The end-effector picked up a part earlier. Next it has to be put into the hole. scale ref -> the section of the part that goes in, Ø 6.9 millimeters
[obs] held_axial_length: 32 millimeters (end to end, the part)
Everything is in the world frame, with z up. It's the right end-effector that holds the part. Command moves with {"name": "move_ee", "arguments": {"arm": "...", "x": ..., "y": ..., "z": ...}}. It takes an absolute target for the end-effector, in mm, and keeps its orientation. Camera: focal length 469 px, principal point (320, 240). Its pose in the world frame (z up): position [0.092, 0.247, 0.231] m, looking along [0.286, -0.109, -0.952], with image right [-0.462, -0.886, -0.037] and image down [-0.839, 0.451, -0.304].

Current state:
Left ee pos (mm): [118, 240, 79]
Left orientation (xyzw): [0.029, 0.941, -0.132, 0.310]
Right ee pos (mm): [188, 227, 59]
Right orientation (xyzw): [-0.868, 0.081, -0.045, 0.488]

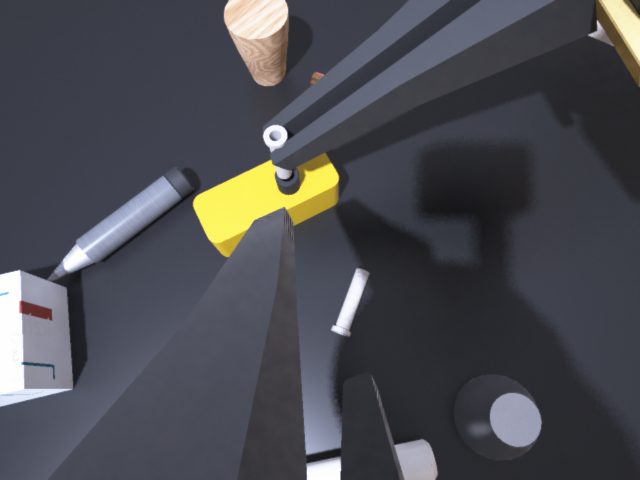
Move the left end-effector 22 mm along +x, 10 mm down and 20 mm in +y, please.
{"name": "move_ee", "arguments": {"arm": "left", "x": 140, "y": 260, "z": 69}}

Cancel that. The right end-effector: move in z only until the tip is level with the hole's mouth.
{"name": "move_ee", "arguments": {"arm": "right", "x": 188, "y": 227, "z": 57}}

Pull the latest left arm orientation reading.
[0.029, 0.941, -0.132, 0.310]
